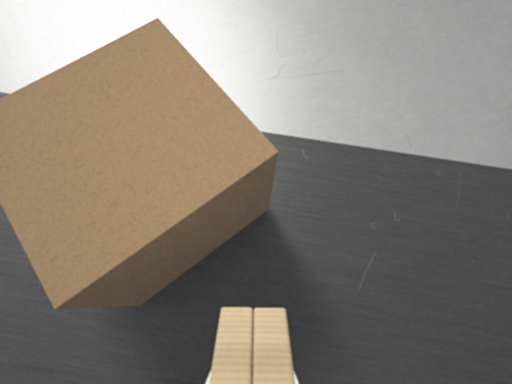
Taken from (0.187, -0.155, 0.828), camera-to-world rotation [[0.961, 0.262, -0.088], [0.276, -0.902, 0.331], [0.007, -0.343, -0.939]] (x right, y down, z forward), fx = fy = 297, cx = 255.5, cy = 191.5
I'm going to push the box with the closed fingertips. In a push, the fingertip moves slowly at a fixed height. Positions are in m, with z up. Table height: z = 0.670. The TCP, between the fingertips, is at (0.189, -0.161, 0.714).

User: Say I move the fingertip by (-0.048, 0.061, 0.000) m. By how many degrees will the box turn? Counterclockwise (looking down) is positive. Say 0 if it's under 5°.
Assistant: 27
